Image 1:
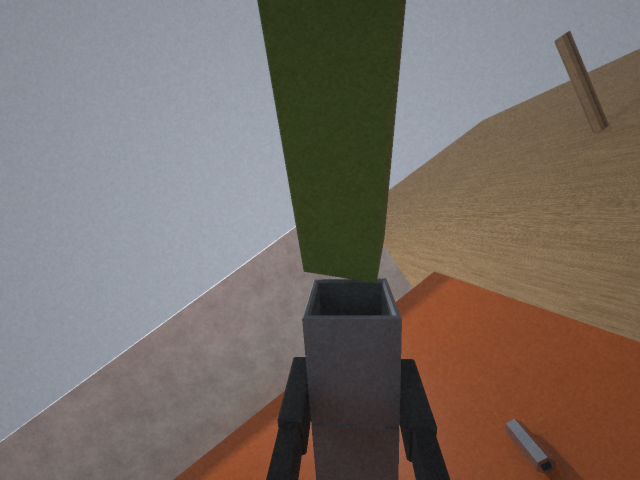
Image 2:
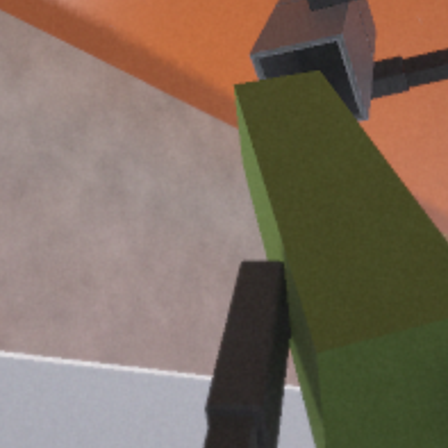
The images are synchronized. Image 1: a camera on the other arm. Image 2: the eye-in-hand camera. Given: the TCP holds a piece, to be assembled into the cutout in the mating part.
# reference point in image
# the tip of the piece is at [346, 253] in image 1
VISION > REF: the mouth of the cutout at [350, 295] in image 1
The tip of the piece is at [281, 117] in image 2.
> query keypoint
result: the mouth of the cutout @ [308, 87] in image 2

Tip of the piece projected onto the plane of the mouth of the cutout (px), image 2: [289, 93]
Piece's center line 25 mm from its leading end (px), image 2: [298, 155]
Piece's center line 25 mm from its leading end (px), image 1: [345, 199]
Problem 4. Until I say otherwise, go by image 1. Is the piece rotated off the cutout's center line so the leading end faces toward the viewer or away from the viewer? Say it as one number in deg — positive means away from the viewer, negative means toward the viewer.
23.2
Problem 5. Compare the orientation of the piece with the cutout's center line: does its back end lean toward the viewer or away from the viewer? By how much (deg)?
Toward, 23.2 degrees
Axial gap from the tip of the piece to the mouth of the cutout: 15 mm
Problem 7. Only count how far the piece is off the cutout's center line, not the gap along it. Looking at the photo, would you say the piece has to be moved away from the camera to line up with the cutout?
No
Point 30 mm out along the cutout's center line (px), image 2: [294, 138]
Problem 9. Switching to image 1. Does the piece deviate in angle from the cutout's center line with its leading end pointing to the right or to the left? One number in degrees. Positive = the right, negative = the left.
-0.6
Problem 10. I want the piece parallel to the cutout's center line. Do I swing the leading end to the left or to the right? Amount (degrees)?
Right, 0.6 degrees
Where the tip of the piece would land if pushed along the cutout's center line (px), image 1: [347, 287]
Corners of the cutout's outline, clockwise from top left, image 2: [257, 59], [336, 42], [360, 115], [282, 129]
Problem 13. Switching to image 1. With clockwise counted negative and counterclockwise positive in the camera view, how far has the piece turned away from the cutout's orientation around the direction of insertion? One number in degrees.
-12.9°
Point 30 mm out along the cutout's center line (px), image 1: [347, 221]
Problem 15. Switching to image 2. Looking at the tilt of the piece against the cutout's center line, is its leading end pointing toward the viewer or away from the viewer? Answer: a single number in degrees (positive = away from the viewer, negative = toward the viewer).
13.7
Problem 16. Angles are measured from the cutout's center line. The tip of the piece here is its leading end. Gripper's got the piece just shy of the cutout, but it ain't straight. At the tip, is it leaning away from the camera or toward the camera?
Away
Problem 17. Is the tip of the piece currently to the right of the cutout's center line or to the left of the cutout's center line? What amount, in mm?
Left, 6 mm
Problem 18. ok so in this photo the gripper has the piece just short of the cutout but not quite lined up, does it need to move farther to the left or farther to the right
farther to the right
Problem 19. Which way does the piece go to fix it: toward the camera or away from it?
Toward the camera, 5 mm.
